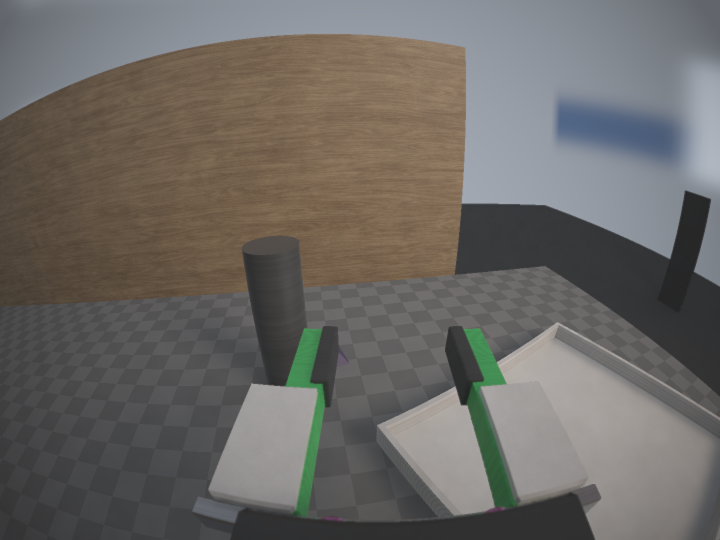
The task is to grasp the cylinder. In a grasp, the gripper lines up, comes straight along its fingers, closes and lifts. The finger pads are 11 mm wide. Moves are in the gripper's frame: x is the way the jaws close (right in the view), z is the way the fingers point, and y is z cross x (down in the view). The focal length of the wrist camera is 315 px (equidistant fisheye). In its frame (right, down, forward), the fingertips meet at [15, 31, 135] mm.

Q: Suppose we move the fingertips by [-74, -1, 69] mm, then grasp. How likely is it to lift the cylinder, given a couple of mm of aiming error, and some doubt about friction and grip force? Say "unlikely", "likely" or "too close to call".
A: likely

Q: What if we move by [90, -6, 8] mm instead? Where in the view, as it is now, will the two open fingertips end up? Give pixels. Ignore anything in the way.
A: [524, 315] and [596, 311]

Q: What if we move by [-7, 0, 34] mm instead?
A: [332, 301] and [421, 301]

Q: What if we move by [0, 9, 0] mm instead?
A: [339, 354] and [443, 354]

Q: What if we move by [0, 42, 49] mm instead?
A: [348, 346] and [422, 346]
